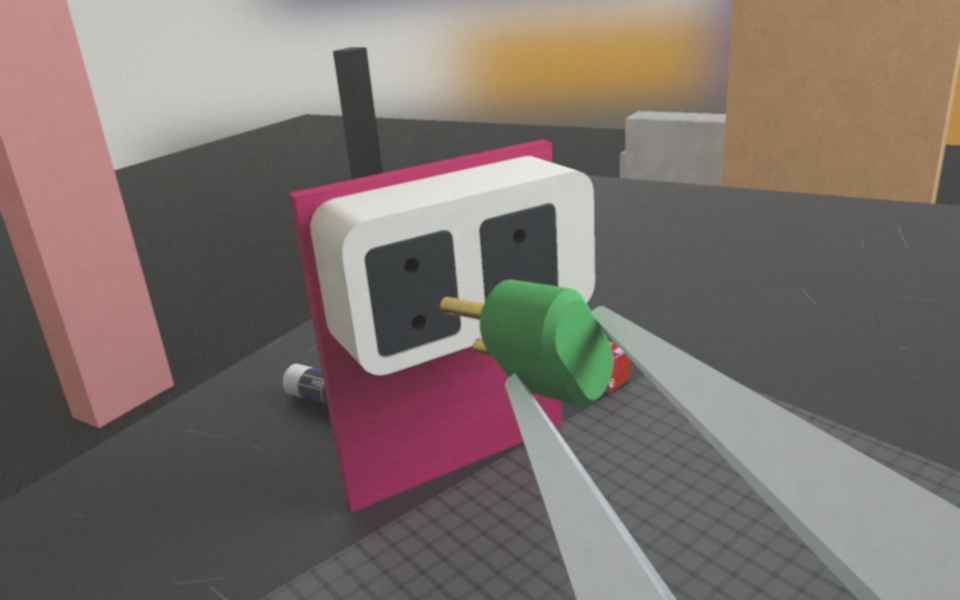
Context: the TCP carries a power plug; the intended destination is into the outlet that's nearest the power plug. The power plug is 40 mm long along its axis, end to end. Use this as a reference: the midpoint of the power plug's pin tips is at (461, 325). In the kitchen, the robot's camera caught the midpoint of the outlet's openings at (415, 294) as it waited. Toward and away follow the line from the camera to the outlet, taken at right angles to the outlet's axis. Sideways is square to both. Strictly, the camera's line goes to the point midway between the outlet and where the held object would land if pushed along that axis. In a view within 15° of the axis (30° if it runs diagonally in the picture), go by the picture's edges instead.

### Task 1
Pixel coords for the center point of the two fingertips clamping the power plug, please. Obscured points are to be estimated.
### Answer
(555, 348)
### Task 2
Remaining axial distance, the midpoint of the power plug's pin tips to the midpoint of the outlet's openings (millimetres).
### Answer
29.3 mm
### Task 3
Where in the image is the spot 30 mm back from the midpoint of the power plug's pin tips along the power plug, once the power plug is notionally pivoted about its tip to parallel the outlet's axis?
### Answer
(521, 369)
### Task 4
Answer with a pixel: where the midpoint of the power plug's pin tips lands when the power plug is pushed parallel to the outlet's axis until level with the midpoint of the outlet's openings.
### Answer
(414, 291)
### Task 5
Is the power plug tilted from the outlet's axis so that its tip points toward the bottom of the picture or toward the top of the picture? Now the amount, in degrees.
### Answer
down, 19 degrees
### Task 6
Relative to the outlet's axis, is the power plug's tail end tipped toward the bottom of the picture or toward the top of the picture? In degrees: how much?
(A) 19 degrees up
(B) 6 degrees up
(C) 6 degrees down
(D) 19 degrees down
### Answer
A
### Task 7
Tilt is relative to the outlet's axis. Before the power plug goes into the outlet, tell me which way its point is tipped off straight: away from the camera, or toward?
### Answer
Toward
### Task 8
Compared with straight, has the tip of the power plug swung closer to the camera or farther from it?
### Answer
closer
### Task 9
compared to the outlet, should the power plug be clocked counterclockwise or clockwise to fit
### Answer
clockwise
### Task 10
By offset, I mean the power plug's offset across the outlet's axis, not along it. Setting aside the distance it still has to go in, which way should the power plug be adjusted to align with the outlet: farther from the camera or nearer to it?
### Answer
Farther
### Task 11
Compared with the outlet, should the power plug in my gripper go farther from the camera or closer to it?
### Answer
It should go farther from the camera.
